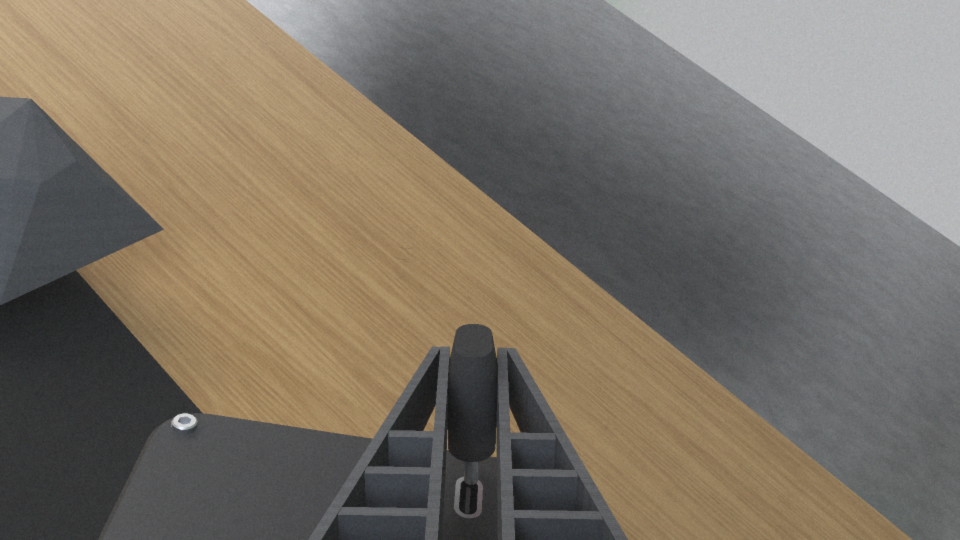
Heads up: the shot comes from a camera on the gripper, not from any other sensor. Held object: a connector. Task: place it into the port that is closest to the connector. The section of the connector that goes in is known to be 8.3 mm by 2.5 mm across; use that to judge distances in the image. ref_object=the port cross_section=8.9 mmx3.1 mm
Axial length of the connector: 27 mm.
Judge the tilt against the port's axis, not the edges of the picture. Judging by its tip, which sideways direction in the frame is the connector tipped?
Right

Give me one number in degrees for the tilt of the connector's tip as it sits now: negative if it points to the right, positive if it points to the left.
-9°

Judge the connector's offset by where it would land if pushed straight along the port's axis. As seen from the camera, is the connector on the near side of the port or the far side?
far

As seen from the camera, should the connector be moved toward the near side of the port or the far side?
near

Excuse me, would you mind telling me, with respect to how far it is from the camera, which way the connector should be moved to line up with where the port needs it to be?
Nearer the camera

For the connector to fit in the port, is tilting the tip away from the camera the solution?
Yes

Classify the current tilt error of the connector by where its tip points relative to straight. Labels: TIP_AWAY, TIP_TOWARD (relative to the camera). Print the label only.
TIP_TOWARD
